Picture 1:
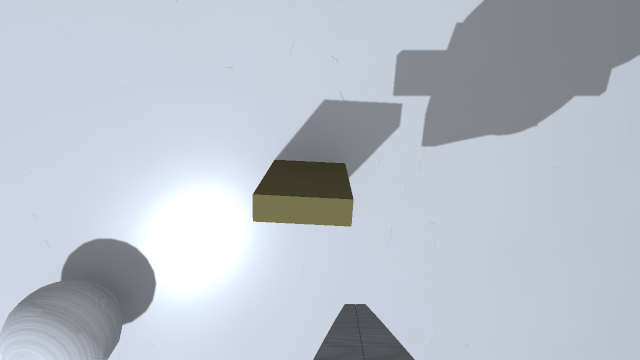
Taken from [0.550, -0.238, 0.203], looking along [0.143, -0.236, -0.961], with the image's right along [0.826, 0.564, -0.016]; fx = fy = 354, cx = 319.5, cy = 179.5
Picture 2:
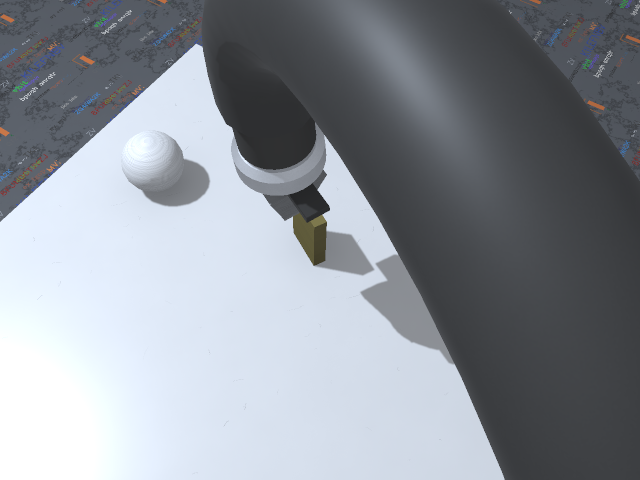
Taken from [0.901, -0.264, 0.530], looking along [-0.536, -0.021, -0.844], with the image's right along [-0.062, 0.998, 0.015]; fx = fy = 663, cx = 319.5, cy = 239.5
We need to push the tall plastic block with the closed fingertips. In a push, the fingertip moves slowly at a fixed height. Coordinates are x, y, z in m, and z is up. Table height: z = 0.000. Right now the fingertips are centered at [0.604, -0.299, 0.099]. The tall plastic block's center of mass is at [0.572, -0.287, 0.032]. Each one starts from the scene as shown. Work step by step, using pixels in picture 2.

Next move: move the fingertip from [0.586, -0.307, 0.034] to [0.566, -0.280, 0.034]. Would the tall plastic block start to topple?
Center of mass: [309, 227]
Path: [286, 237] to [317, 221]
The push is 0.034 m up, and the edge of the base is 0.006 m past the center of mass.
Tipping takes table friction over about 0.2, and most tables have more.
Answer: Yes.

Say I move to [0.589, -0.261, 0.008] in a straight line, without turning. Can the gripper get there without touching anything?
Path of the gripper's tip: [291, 213] to [336, 258]
Height above the table: 0.099 m to 0.008 m
After 0.038 m, a finger hits the tall plastic block at [314, 227].
Answer: No
